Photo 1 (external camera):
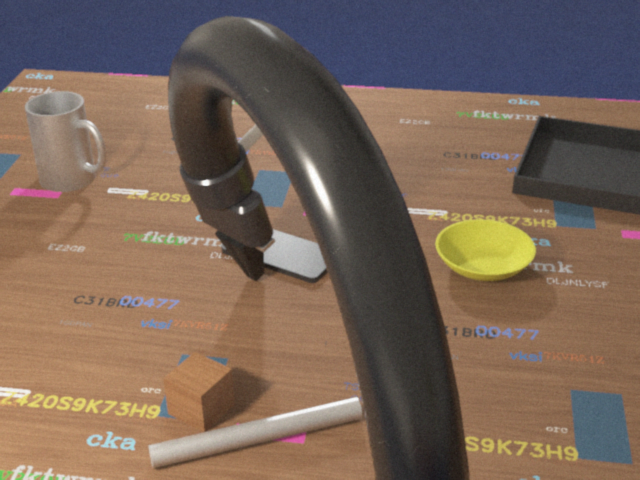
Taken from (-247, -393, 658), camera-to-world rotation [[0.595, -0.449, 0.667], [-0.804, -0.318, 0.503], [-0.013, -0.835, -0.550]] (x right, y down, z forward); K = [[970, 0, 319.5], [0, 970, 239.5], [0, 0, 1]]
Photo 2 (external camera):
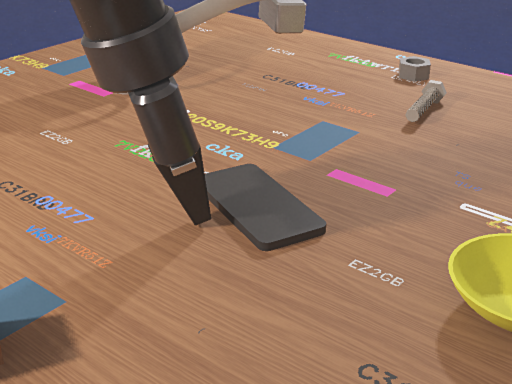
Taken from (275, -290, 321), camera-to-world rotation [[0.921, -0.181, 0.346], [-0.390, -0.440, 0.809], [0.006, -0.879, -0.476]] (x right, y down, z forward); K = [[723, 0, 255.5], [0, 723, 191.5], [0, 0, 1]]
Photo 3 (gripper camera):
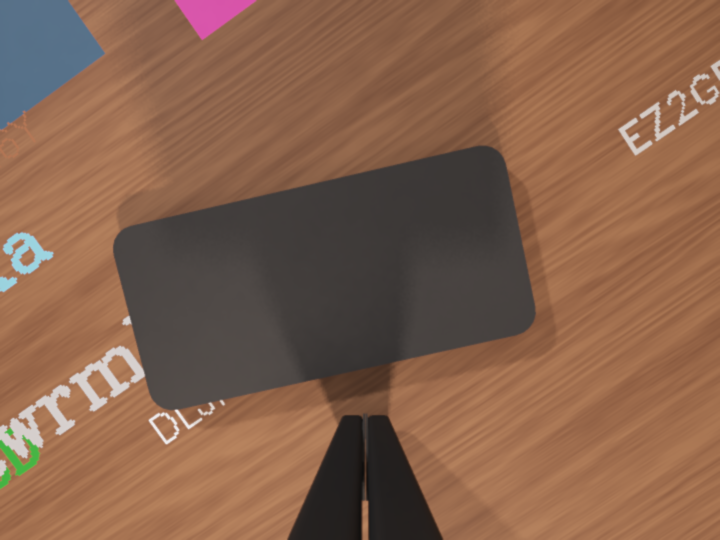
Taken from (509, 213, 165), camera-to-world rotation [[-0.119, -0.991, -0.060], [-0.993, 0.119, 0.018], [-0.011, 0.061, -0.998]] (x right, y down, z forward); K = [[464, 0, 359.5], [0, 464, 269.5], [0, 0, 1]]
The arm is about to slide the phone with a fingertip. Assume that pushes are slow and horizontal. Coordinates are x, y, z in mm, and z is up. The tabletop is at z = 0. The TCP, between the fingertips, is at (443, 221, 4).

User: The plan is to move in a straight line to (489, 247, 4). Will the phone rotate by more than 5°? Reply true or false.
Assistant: true
